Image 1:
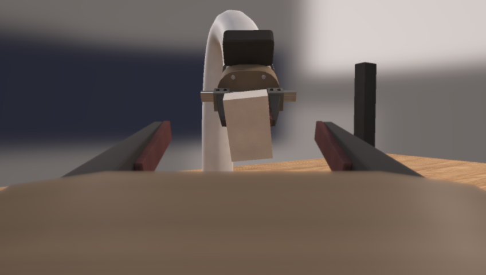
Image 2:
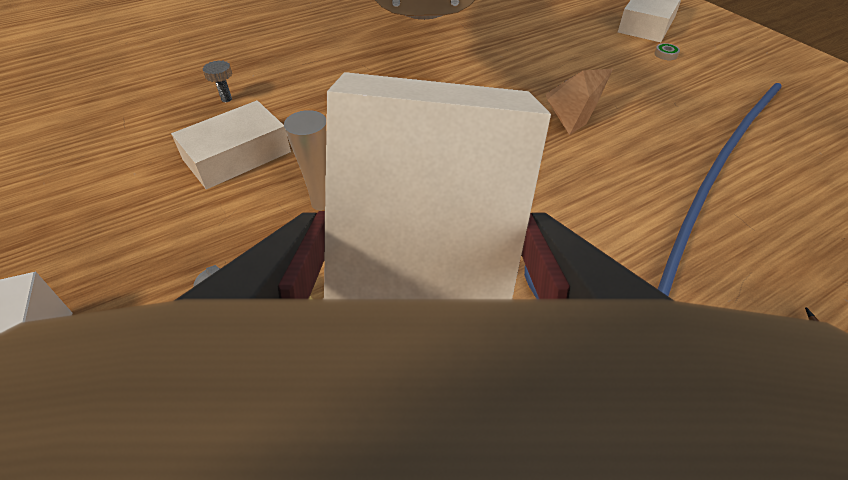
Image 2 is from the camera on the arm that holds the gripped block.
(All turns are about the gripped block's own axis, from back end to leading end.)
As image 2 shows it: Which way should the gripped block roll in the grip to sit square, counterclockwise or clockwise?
Counterclockwise
